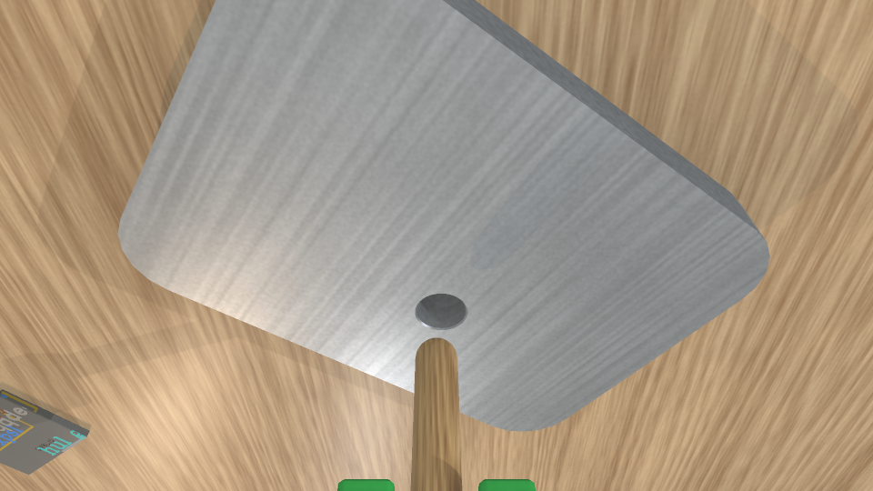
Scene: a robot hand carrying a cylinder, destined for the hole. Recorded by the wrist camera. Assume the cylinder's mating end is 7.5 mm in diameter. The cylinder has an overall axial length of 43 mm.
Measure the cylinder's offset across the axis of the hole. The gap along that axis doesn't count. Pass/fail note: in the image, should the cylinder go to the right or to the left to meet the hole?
To the right
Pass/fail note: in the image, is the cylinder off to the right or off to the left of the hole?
Off to the left
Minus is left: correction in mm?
1 mm
